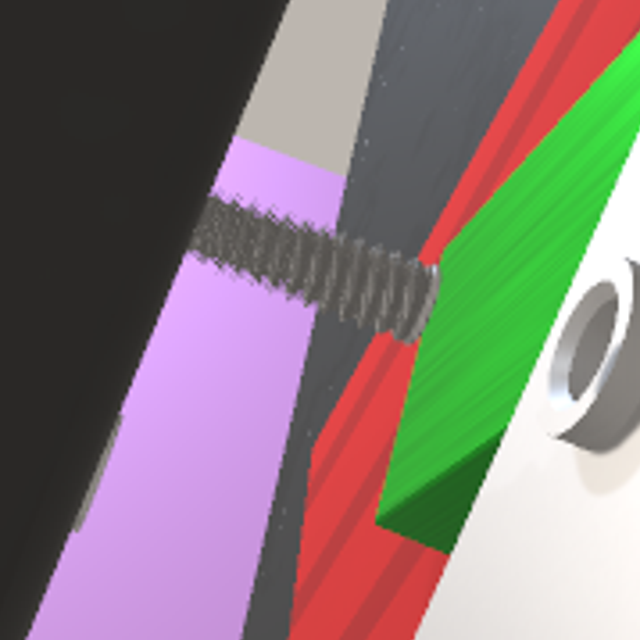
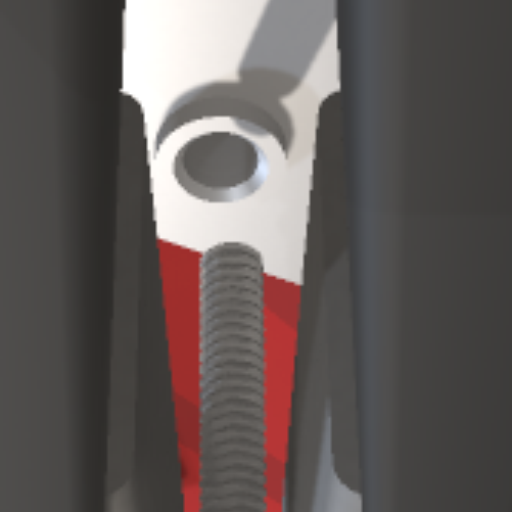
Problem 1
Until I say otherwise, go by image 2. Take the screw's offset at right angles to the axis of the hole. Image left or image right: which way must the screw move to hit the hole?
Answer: Image left
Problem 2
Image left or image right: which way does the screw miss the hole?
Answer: Image right
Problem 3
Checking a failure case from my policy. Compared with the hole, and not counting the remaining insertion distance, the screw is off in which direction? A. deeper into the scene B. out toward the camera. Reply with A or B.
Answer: A
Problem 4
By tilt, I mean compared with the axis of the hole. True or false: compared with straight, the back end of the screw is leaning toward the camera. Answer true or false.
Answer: false
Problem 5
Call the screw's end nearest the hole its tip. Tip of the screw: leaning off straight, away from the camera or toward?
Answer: Toward
